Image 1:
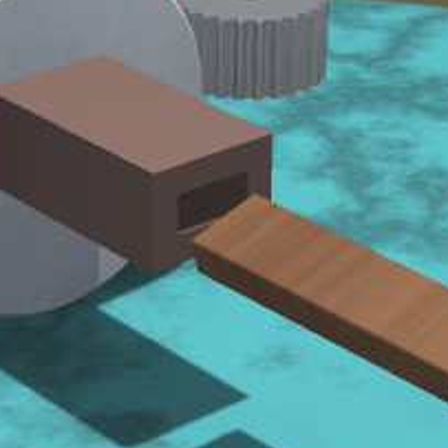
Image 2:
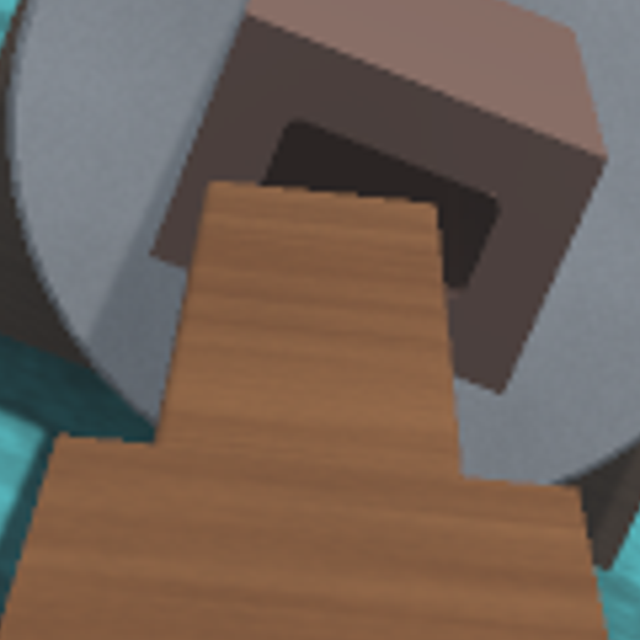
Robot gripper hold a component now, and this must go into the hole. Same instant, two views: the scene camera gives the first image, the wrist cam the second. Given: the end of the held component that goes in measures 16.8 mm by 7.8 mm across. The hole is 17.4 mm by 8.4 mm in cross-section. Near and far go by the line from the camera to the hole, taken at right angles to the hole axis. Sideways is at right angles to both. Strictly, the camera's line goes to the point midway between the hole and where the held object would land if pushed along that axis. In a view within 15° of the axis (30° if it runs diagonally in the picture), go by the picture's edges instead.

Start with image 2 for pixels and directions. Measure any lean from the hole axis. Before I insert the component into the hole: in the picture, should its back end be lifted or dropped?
Lifted
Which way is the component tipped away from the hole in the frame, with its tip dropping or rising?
rising
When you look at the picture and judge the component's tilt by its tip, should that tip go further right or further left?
The tip should go further right.
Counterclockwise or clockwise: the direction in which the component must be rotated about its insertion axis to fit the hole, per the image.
clockwise
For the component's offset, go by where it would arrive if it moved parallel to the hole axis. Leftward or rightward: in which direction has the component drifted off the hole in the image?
Leftward
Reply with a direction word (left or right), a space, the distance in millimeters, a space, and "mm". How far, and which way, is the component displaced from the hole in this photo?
left 4 mm
